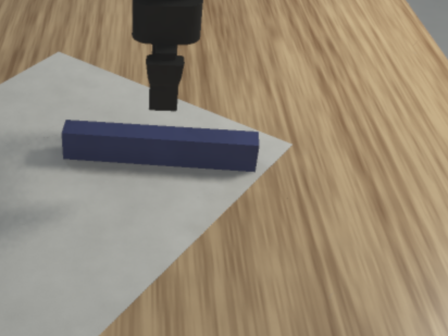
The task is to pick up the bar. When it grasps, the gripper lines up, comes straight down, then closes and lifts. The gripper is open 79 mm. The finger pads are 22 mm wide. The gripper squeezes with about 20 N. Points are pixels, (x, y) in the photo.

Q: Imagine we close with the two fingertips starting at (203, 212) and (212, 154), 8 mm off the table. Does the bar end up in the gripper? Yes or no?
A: No
